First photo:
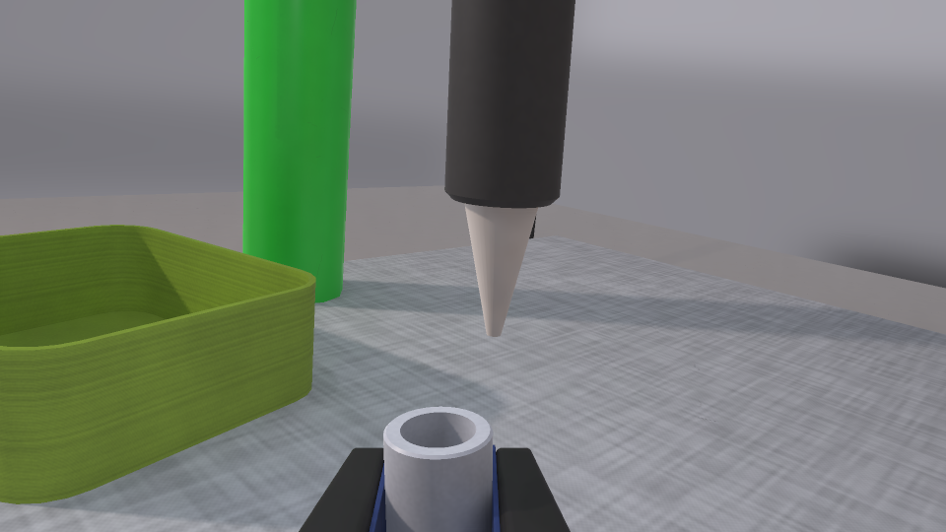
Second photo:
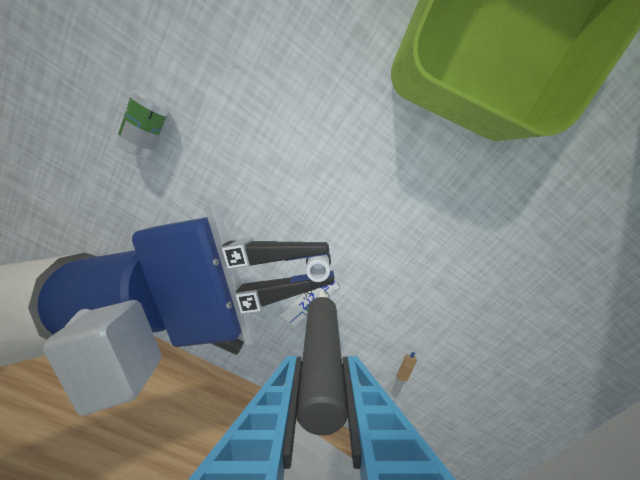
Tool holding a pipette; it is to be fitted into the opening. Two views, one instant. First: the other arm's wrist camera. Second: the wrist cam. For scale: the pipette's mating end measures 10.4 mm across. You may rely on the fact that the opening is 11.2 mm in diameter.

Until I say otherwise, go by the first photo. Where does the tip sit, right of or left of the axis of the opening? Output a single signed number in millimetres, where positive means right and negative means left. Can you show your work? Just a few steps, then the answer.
Tip at x=493, y=334, opening at x=438, y=429
Gap along the axis ≈ 14.1 mm
Pushed straight in, it lands at x=492, y=424
Its miss has a component of 54.7 px right
Scale that way ≈ 6.78 px/mm
Offset = 54.7 / 6.78 = 8.1 mm
Answer: +8.1
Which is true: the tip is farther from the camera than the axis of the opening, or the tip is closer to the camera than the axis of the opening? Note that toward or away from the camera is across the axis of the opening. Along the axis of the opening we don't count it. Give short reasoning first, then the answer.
The first photo: tip at x=493, y=334, opening at x=438, y=429
The second photo: tip at x=322, y=291, opening at x=318, y=271
Let g be the gap along the axis, d the offset away from the first photo's camera, and s the offset to the right in the first photo
s ≈ 8.1 mm
In the first photo it looks 13.0 mm out along the axis: 0.89 g + 0.45 d - 0.02 s = 13.0
In the second photo it looks 3.2 mm across the axis (right is positive): 0.97 d + 0.24 s = 3.2
Solving: g = 14.1 mm, d = 1.3 mm
Answer: farther
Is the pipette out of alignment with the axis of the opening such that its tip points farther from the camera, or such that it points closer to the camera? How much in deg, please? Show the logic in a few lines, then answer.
If it were straight, the pipette would be seen about 71° from end-on
It's seen about 70° from end-on
Its rear end leans 71 - 70 = 1° closer to the camera, so its tip points farther from the camera
Answer: farther, 1°
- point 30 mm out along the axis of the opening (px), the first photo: x=435, y=227
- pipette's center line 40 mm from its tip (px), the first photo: x=510, y=42
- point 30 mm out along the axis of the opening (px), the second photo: x=317, y=291
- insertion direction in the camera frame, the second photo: [0.00, -0.24, 0.97]
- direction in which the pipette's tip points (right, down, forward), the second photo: [0.00, -0.29, 0.96]
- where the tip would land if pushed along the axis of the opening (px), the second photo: x=322, y=281
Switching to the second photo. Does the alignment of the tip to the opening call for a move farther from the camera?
no
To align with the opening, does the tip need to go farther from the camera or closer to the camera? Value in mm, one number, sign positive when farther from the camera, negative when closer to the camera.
-7.6
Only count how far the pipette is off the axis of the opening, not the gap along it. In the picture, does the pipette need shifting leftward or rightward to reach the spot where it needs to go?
It needs shifting leftward.
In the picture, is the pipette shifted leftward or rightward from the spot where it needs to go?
It's shifted rightward.
